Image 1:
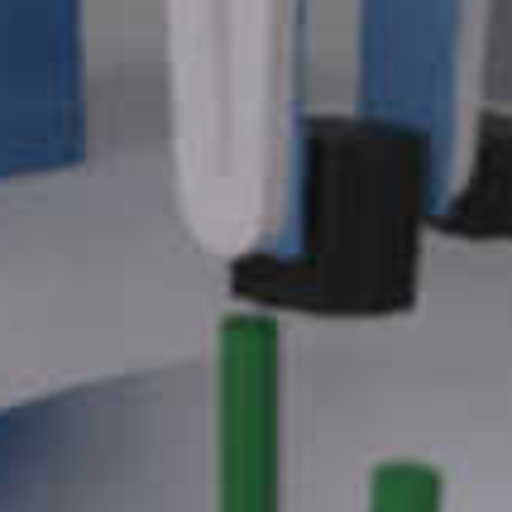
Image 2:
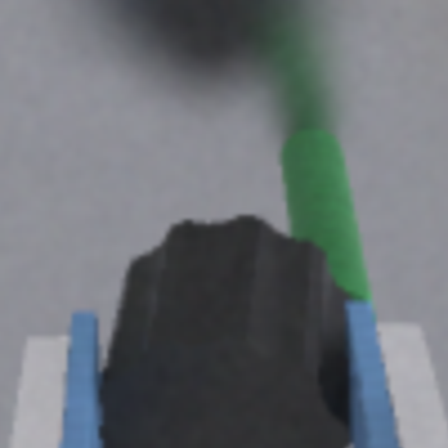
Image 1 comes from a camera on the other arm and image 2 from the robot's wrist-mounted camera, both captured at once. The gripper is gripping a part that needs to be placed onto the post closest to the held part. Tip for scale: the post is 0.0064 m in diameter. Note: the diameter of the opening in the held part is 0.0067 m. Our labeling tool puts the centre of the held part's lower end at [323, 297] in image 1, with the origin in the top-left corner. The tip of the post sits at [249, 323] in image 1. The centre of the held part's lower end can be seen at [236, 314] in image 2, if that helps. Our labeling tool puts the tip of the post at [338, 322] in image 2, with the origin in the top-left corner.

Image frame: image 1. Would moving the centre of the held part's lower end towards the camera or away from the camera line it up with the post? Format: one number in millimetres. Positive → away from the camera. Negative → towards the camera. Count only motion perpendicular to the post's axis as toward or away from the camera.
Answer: -4.8
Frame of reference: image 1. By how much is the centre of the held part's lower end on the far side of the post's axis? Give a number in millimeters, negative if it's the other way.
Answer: 4.8
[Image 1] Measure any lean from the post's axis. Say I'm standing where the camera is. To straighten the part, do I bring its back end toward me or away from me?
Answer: Toward
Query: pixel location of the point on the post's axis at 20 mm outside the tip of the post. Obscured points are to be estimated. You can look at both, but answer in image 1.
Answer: [250, 132]
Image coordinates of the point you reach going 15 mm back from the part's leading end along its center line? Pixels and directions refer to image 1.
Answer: [331, 154]
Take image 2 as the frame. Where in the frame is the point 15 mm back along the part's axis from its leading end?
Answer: [221, 422]
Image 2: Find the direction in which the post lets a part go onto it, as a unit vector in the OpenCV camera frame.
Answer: [0.07, -0.33, 0.94]
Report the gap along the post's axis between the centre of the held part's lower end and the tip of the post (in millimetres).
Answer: 1.4 mm
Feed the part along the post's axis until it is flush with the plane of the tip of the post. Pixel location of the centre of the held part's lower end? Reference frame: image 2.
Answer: [235, 306]
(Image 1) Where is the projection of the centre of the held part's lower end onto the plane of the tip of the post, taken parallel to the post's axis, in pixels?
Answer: [322, 310]
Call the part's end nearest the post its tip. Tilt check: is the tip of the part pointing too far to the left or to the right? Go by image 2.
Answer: right
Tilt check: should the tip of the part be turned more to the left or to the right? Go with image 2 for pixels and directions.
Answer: left
